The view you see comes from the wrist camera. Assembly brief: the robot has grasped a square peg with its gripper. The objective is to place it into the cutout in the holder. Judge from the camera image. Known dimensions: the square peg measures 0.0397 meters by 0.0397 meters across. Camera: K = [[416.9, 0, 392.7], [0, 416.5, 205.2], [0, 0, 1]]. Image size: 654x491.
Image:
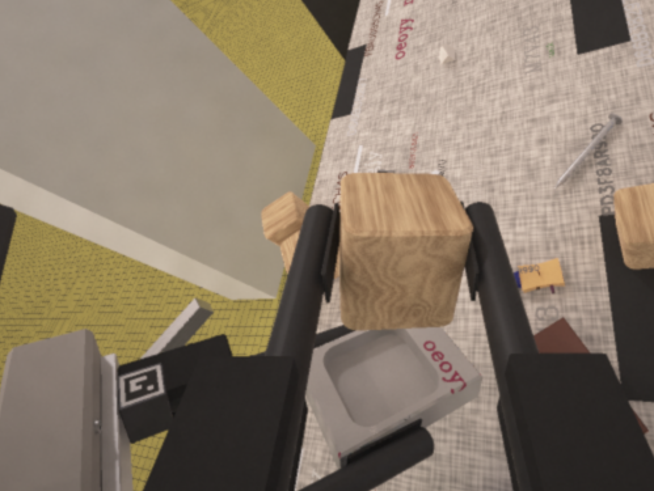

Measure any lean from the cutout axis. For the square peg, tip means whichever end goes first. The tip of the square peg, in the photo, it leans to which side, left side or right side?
left

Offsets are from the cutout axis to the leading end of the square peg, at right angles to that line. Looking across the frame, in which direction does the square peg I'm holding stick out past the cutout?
To the right.

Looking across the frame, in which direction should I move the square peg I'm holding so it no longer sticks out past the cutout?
To the left.

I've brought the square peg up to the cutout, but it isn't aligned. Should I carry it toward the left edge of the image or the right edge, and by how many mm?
The left edge, 4.6 mm

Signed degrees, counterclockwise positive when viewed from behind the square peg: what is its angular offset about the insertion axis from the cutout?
-23

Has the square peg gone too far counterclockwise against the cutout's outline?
No

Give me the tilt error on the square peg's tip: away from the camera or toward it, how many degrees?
Toward the camera, 4°

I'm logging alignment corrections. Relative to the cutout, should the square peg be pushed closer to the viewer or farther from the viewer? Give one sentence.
It should be pushed farther from the viewer.

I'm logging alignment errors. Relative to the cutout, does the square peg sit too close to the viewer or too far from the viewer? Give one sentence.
It sits too close to the viewer.

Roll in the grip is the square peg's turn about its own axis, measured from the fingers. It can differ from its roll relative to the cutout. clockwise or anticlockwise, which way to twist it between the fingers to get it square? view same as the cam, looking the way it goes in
clockwise

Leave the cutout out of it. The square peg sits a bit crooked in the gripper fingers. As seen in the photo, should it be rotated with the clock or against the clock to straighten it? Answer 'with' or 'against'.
with
